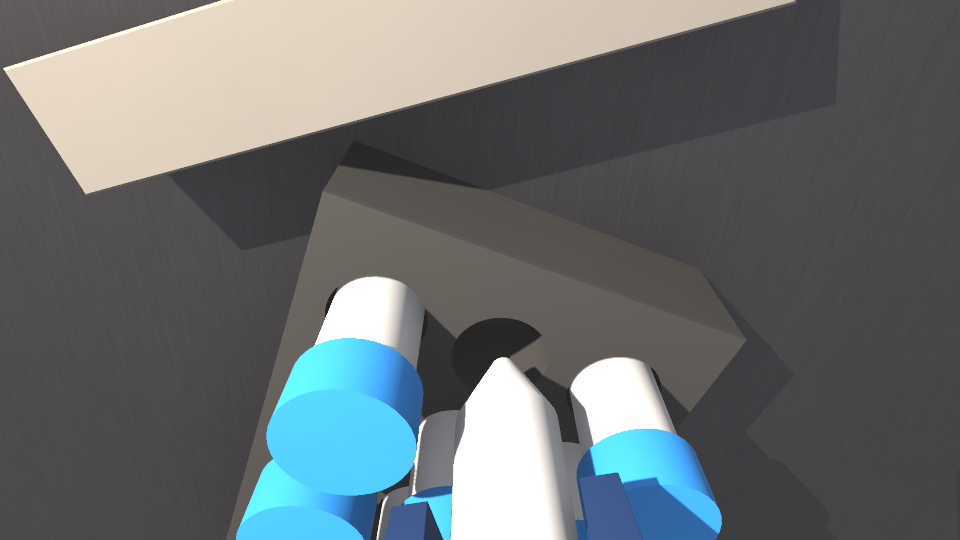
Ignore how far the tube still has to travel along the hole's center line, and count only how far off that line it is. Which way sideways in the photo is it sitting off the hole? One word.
right
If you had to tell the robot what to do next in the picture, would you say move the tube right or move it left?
I'd say move it left.
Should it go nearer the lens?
Yes
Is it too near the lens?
No
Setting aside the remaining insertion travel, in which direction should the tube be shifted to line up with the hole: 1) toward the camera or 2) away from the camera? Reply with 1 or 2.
1
